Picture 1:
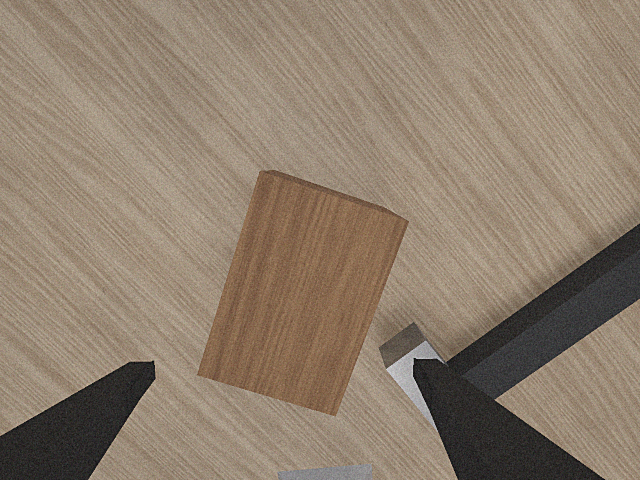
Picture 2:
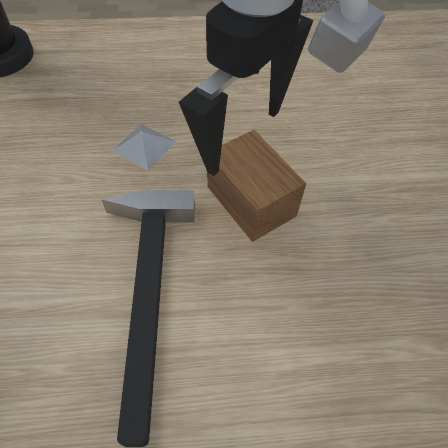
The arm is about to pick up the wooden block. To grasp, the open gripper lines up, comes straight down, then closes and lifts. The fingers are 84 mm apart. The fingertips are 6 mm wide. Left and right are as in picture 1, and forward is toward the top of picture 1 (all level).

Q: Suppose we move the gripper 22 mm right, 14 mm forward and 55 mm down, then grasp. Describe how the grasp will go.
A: A finger hits the wooden block on the way in.
